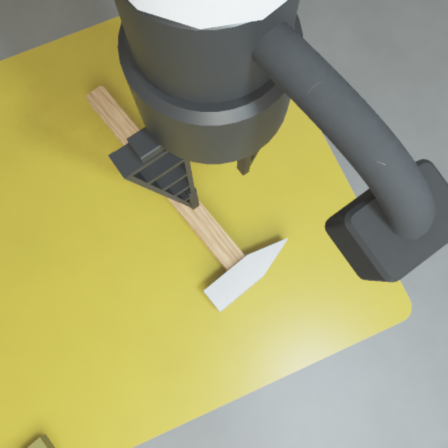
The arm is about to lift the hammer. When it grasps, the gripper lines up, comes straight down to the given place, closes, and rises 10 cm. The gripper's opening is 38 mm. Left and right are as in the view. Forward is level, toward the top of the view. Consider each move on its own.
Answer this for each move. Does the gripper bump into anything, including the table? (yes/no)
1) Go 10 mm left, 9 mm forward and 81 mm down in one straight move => yes
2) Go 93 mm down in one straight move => yes
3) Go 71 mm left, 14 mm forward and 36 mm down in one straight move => no
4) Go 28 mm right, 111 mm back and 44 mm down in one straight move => no
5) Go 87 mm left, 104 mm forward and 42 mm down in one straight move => no
